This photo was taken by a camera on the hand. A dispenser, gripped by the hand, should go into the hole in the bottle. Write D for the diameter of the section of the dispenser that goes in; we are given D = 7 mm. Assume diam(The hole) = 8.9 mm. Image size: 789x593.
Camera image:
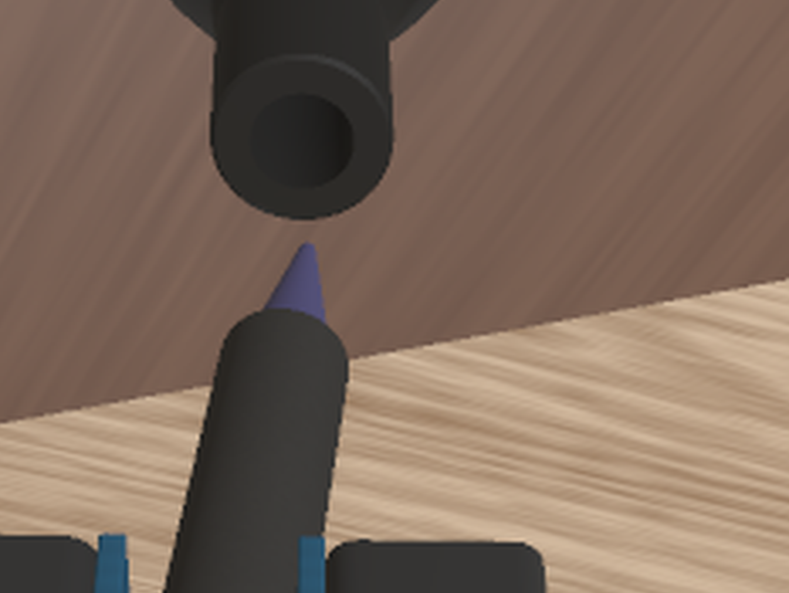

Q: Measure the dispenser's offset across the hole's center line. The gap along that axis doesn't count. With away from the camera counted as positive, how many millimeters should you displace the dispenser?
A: -3.3 mm

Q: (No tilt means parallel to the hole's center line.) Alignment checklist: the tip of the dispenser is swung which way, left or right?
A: right

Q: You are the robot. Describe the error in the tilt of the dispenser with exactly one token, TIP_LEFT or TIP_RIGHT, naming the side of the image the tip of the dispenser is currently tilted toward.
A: TIP_RIGHT

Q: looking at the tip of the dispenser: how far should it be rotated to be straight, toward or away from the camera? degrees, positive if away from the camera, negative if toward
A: -3°

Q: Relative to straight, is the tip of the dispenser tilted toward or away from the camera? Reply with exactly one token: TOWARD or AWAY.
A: AWAY
